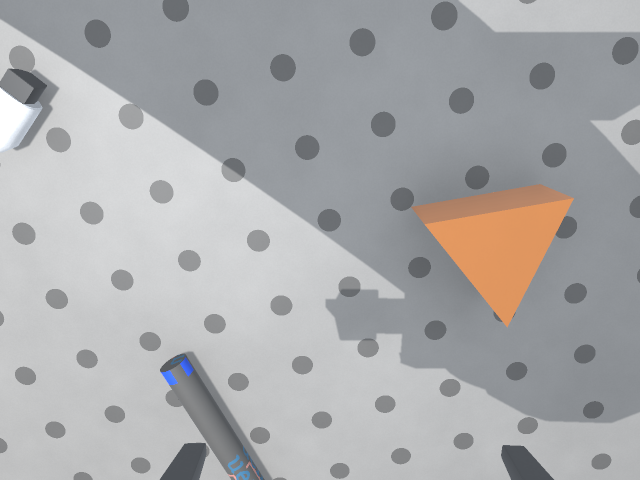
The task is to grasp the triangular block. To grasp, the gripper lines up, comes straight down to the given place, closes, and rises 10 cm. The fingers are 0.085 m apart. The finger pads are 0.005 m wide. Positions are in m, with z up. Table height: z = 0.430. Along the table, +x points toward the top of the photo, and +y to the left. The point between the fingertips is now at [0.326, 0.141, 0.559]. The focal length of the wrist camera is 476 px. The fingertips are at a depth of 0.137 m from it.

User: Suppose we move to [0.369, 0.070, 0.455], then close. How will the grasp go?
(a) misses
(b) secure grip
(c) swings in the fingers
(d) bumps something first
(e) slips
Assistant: b

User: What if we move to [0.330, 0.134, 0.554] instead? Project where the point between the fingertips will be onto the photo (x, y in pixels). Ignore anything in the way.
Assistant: [377, 424]

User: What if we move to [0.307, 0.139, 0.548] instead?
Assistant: [354, 472]

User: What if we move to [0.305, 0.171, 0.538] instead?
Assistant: [259, 456]
